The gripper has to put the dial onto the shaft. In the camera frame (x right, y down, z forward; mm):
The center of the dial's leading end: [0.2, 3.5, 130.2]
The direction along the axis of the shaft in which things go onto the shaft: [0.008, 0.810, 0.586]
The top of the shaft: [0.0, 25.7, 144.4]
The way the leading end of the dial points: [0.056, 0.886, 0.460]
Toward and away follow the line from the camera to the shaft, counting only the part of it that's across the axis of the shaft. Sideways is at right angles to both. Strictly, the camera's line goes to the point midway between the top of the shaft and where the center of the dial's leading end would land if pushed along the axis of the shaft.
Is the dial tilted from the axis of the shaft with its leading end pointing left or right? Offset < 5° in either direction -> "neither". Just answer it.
neither

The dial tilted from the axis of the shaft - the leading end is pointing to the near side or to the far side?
Near side

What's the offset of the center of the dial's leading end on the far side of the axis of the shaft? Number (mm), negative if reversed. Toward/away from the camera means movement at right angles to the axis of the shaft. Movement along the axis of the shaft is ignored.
1.4

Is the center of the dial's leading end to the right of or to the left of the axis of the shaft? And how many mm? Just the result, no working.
Right, 0.4 mm
